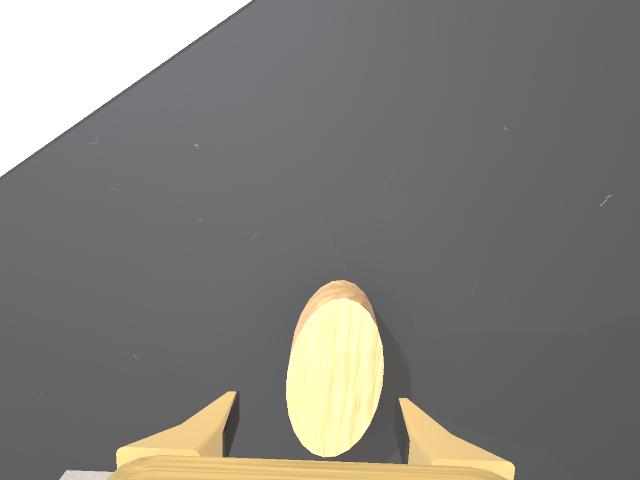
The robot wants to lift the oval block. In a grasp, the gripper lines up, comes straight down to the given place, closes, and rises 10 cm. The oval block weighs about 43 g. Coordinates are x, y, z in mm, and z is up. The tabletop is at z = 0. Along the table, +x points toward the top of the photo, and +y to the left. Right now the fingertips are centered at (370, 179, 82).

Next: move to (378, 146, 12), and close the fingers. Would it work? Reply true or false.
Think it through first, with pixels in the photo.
Open fingertips: (334, 308) and (445, 312)
Their height above the table: 12 mm
Way in: a finger hits the oval block at (335, 309).
Answer: false
